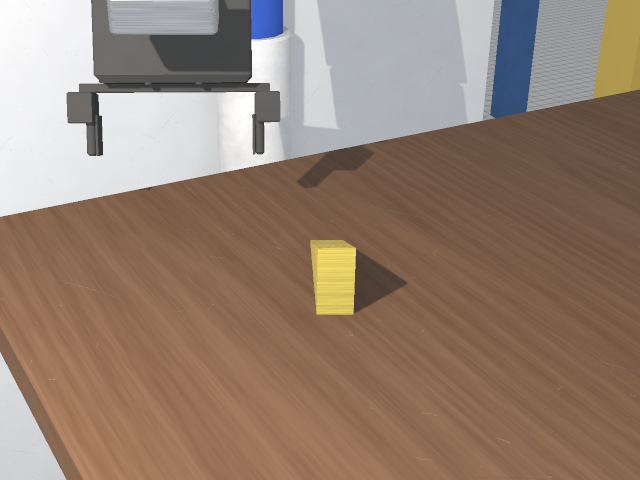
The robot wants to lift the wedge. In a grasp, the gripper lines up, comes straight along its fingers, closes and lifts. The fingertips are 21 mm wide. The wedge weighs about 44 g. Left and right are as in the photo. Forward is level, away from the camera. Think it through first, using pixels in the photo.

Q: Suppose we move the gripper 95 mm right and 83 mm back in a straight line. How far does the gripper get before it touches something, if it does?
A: Path of the gripper's tip: (177, 154) to (312, 207)
Height above the table: 49 mm to 49 mm
Nothing is in the way.
Answer: All the way
